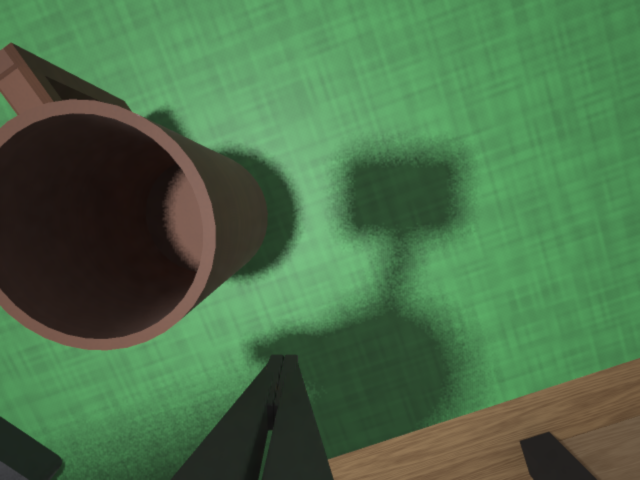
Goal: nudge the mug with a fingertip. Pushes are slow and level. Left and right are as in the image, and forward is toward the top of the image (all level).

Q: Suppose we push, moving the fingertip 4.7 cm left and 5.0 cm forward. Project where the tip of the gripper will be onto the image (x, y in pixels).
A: (185, 267)

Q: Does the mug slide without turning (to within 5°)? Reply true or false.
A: false

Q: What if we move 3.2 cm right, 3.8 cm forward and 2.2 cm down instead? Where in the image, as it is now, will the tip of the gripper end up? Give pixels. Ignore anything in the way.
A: (344, 279)

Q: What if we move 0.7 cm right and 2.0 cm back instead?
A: (298, 402)
